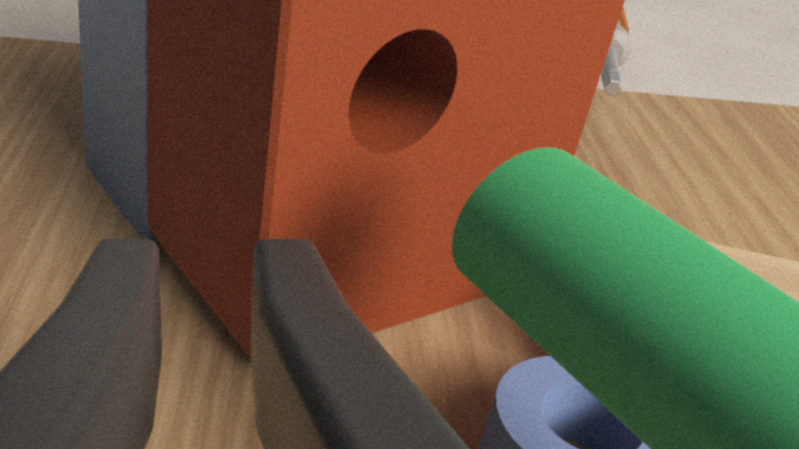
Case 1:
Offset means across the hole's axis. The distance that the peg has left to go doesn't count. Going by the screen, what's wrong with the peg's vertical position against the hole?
It's low
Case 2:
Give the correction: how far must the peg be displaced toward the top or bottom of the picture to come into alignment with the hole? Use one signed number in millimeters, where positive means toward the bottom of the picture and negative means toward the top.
-6.5 mm
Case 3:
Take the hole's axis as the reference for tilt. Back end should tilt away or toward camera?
away
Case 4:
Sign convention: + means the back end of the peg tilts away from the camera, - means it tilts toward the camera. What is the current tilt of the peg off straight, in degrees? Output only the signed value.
-5
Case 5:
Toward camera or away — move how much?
0.9 mm away from the camera.
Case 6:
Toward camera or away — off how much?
0.9 mm toward the camera.
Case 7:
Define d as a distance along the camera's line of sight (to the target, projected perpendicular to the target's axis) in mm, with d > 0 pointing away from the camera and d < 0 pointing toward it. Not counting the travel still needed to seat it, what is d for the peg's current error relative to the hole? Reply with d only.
-0.9
